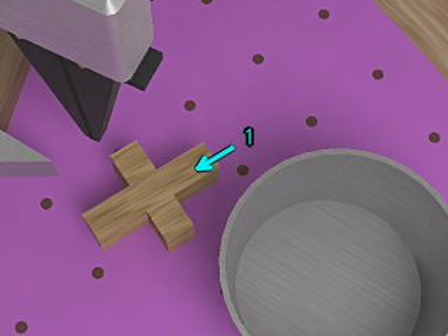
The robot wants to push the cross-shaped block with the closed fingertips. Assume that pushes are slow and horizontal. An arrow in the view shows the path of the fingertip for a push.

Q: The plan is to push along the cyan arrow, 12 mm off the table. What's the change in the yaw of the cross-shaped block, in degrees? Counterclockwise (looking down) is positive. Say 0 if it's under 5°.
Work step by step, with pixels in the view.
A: The push goes from (232, 147) to (197, 168).
In the view, it goes mostly left.
The center of mass is at (152, 196).
The push's line passes through the center of mass.
Pushing left, through the center of mass, slides it with almost no turn.
Answer: 0
